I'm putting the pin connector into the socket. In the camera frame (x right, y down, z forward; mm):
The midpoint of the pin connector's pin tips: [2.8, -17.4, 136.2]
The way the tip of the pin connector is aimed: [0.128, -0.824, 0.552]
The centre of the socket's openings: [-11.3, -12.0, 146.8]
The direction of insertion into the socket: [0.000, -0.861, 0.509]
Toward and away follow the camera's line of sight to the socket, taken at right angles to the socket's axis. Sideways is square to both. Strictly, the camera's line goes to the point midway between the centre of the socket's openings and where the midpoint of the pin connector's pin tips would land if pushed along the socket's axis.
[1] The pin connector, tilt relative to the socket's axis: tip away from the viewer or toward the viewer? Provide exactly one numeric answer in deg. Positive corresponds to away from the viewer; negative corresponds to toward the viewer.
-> +3
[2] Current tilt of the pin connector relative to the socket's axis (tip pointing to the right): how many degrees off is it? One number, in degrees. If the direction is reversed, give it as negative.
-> +7
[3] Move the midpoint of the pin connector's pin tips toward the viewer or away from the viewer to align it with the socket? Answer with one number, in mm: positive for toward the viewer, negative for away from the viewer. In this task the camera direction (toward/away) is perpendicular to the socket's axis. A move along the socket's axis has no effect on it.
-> -12.4
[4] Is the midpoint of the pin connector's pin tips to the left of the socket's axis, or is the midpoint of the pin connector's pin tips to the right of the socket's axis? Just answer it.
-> right
